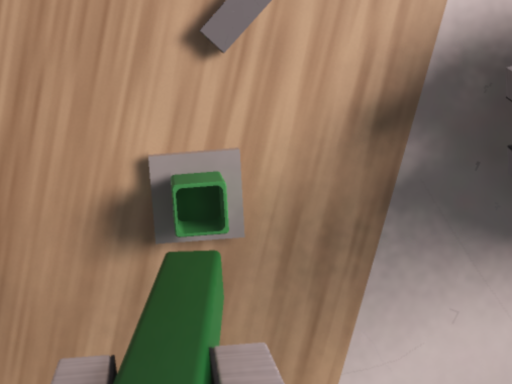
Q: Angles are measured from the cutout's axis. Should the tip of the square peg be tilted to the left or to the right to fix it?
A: The tip should be tilted to the left.
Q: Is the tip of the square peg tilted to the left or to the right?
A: The tip is tilted to the right.
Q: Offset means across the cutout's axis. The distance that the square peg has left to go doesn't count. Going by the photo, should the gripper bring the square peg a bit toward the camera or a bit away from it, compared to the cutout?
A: A bit toward the camera, 4.7 mm.
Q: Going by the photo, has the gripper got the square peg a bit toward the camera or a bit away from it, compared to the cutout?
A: A bit away from the camera, 4.7 mm.
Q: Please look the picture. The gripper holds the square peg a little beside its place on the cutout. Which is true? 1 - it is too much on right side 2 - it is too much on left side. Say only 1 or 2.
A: 2
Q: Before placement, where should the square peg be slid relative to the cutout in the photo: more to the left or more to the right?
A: It should be slid more to the right.
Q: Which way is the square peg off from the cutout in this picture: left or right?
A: left
